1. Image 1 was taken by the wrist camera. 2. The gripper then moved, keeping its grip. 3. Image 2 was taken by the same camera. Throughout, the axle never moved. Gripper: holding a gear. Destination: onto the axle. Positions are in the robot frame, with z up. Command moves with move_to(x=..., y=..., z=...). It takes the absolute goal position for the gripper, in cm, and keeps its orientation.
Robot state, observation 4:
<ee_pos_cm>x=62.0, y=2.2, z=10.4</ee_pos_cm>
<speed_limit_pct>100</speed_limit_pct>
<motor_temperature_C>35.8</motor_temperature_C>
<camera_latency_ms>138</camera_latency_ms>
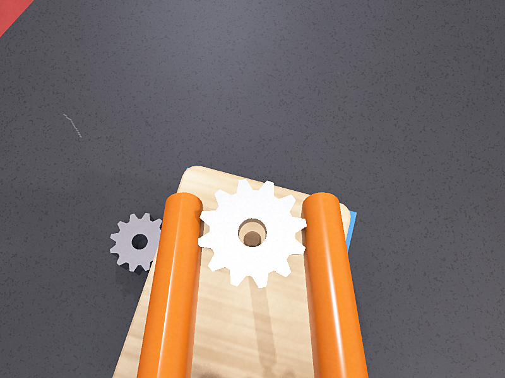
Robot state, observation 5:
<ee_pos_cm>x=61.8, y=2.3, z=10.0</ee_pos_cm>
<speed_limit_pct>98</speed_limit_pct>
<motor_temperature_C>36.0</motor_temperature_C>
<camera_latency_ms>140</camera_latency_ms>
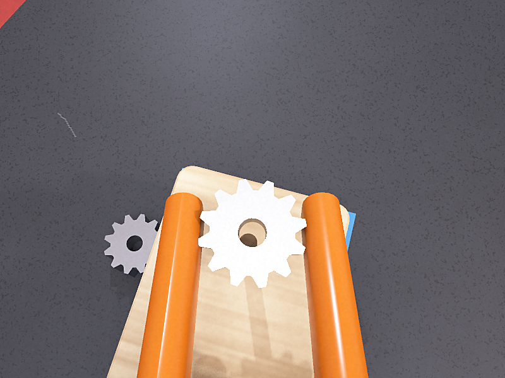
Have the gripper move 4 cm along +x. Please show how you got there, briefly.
Now at x=61.8, y=2.3, z=10.0
Move by x=4.0, y=0.0, z=0.0
x: 61.8 + 4.0 = 65.8
y: 2.3 + 0.0 = 2.3
z: 10.0 + 0.0 = 10.0
Answer: move_to(x=65.8, y=2.3, z=10.0)
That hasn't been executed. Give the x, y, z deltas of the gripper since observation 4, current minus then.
x=-0.2, y=0.1, z=-0.4
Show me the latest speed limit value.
98%
